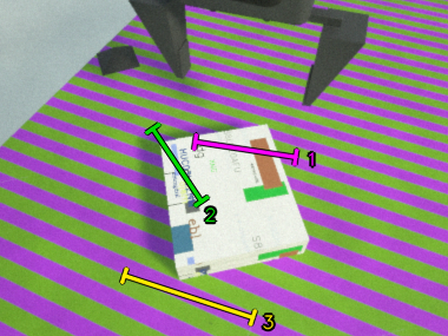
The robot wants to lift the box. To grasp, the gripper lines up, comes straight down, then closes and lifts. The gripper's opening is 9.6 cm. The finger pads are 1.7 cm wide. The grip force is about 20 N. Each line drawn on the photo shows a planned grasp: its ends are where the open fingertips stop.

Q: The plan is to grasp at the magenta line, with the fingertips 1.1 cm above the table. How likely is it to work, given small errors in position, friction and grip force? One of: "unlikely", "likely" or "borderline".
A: unlikely
